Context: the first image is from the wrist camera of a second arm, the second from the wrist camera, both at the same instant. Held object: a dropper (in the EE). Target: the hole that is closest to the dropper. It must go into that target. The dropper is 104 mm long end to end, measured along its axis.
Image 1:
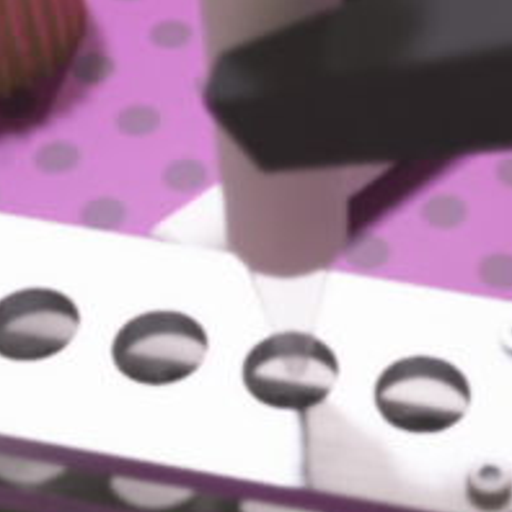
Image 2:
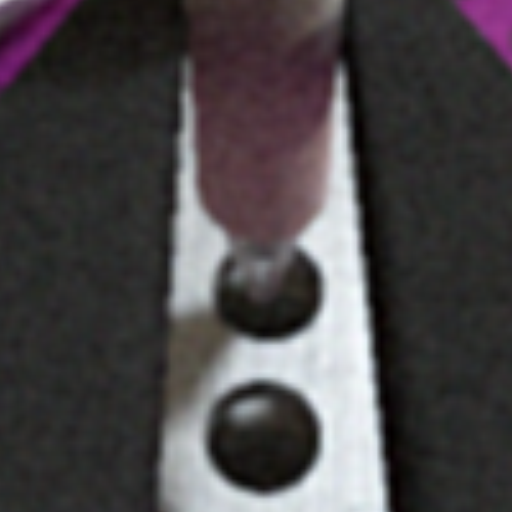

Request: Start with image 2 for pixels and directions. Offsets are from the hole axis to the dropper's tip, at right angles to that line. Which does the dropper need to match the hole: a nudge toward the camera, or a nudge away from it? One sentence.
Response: It needs a nudge away from the camera.
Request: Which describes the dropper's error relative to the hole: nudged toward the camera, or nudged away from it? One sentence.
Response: It's nudged toward the camera.
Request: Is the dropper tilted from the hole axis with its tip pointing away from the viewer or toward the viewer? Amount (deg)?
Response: 0 degrees
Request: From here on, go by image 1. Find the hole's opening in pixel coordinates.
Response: (290, 370)
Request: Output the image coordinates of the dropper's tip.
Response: (296, 370)
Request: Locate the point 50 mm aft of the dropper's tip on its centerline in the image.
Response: (274, 74)
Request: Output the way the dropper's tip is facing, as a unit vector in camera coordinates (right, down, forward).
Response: [-0.03, 0.58, 0.81]
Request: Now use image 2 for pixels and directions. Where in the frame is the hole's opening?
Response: (268, 289)
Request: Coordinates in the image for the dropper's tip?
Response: (262, 293)
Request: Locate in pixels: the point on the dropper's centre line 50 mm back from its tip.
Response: (263, 53)
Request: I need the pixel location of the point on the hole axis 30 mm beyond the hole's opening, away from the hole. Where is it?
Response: (269, 158)
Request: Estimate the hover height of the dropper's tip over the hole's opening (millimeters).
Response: 1.1 mm
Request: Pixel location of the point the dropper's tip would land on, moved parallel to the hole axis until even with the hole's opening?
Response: (262, 297)
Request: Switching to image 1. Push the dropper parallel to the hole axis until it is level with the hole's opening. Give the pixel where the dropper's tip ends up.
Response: (296, 375)
